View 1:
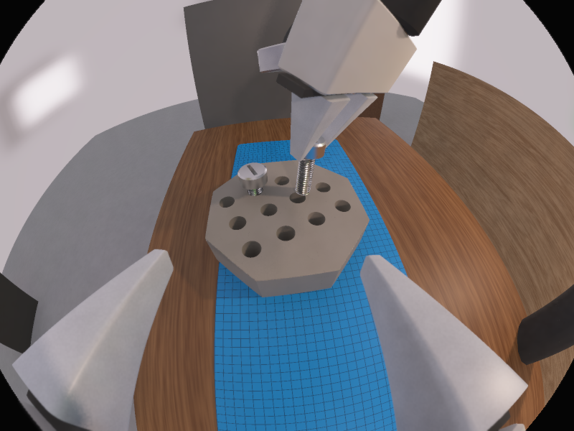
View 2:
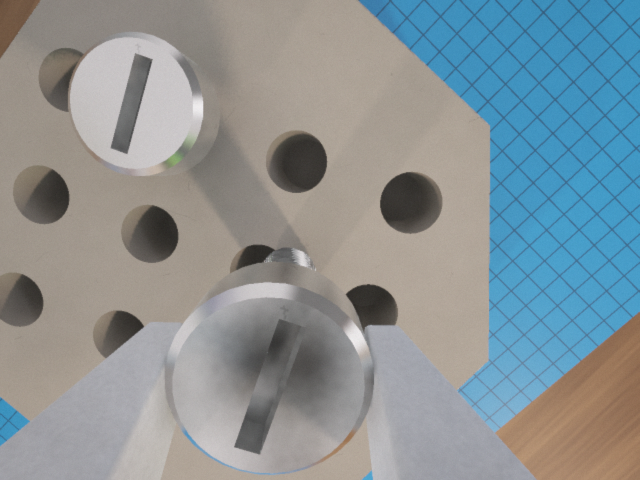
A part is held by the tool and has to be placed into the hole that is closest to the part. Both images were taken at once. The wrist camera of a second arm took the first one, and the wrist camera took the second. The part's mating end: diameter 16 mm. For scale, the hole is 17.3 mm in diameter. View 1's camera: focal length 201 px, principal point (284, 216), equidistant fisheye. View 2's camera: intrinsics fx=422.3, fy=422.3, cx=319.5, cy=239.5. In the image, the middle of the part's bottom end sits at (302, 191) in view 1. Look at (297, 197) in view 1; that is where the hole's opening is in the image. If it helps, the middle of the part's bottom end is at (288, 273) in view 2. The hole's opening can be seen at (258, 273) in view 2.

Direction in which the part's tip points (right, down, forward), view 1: [-0.06, 0.70, 0.71]
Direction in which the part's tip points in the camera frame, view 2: [-0.03, -0.19, 0.98]
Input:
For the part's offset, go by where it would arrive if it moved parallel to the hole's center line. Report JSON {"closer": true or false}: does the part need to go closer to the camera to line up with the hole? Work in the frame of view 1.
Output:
{"closer": true}
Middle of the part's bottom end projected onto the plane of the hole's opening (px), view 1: (302, 193)
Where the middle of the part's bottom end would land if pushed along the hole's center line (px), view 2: (289, 271)
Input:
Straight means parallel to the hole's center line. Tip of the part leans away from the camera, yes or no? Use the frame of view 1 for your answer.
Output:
No
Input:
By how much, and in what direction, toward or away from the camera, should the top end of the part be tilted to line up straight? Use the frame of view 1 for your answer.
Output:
3° toward the camera
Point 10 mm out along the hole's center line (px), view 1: (297, 190)
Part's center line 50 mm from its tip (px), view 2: (275, 351)
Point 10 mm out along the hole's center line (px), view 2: (251, 282)
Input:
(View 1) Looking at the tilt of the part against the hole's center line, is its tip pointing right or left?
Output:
Left
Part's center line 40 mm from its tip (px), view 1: (307, 158)
